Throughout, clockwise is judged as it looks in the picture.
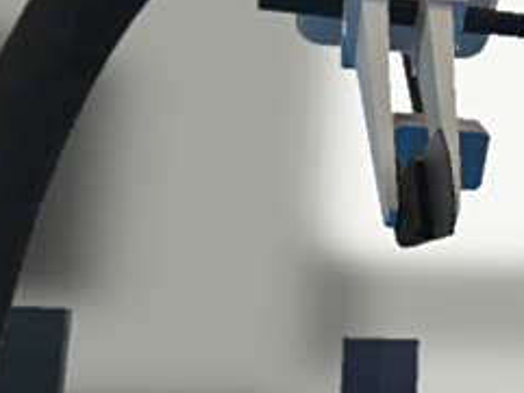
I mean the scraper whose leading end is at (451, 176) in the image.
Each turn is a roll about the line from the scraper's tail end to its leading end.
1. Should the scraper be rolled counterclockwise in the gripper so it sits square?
No
